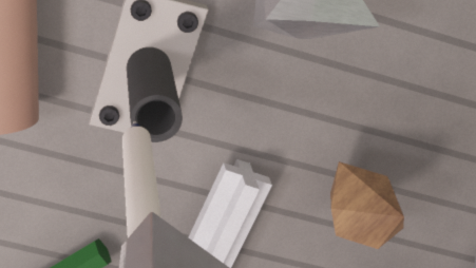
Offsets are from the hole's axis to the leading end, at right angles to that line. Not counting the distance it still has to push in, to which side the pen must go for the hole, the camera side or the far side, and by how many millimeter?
To the far side, 3 mm.
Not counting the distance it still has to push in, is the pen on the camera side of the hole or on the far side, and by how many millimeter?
On the camera side, 3 mm.
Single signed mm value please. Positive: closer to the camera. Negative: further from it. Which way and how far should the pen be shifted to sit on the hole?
-3
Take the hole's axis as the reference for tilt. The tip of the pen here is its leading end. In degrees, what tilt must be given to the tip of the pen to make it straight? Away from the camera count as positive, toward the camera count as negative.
-2°
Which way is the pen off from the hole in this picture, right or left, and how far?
Left, 6 mm
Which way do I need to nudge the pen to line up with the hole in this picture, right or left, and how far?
Right, 6 mm
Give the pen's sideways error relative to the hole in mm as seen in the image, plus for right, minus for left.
-6 mm
